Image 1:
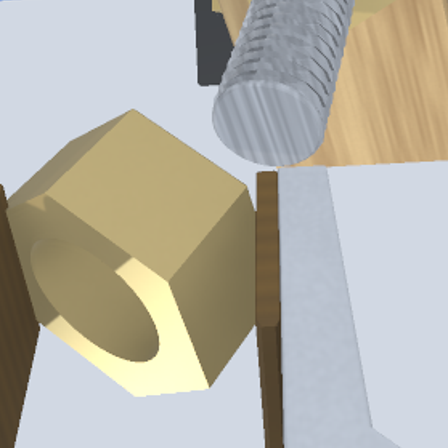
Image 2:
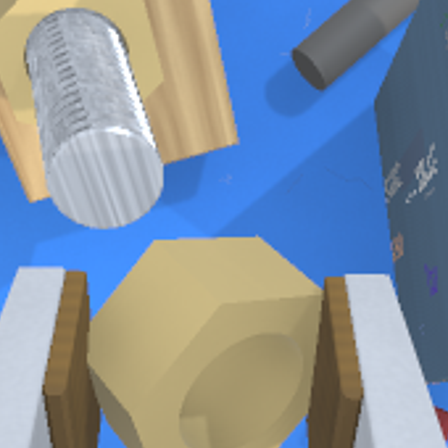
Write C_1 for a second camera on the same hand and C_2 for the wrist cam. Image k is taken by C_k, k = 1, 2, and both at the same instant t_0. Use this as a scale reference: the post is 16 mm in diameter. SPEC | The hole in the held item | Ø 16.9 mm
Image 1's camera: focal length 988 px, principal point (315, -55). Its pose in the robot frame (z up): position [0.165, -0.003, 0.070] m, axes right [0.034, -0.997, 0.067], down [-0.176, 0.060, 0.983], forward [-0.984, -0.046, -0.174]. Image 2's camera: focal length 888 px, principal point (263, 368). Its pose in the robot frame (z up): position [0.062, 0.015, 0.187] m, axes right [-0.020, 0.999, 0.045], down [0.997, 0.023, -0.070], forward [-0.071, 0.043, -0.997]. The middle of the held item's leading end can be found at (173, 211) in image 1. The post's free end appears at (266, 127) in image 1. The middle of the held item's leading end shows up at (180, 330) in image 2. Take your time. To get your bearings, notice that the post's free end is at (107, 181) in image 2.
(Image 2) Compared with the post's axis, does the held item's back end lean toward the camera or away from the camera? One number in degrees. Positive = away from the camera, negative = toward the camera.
+3

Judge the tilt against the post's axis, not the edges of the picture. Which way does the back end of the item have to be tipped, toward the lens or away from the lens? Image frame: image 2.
Toward the lens

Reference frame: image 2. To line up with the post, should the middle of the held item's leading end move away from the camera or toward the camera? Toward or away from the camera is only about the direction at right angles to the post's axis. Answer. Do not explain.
Toward

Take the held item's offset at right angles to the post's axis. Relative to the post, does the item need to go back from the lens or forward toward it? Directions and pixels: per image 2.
Forward toward the lens, 8 mm.

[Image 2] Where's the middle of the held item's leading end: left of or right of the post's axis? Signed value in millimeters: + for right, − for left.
+4
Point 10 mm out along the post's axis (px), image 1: (250, 181)
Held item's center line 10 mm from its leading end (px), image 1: (115, 275)
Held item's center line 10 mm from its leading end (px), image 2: (225, 377)
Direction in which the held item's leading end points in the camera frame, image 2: [-0.57, -0.57, 0.59]
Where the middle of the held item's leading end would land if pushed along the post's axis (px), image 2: (150, 226)
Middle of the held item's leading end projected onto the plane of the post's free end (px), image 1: (222, 80)

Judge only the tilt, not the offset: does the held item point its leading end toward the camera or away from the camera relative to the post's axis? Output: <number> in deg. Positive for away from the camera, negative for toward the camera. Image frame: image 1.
-7
